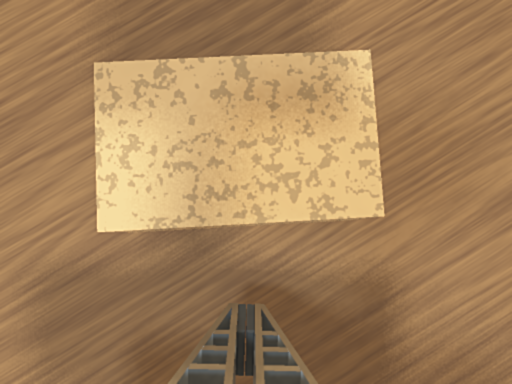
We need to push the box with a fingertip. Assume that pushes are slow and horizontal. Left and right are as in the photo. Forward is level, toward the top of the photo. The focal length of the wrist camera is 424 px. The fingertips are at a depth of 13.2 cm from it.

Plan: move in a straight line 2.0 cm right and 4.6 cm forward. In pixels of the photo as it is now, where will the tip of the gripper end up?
(307, 176)

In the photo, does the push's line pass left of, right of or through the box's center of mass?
Right of it

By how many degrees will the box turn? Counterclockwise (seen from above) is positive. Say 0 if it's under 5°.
25
